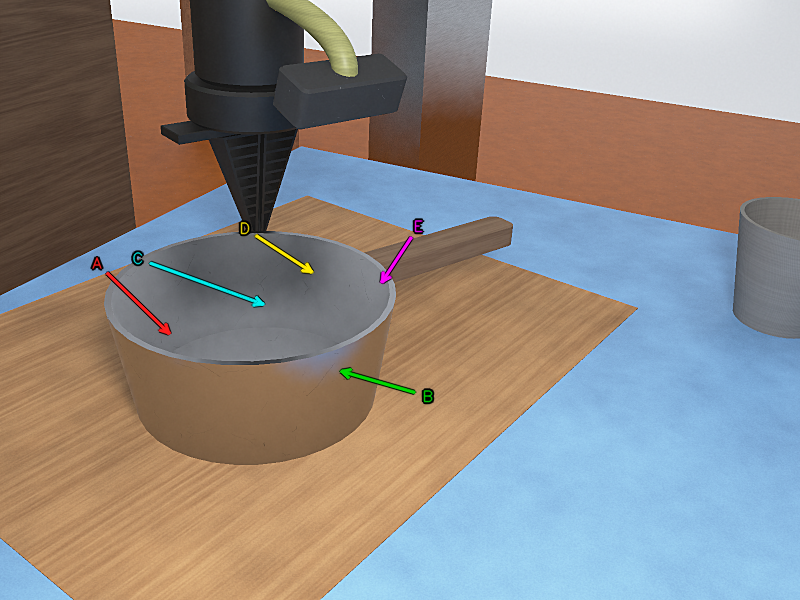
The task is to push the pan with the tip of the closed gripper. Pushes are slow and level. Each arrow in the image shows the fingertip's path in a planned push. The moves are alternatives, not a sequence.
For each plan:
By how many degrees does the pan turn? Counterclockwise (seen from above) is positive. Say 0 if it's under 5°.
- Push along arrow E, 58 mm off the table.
-18
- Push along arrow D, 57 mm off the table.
-20
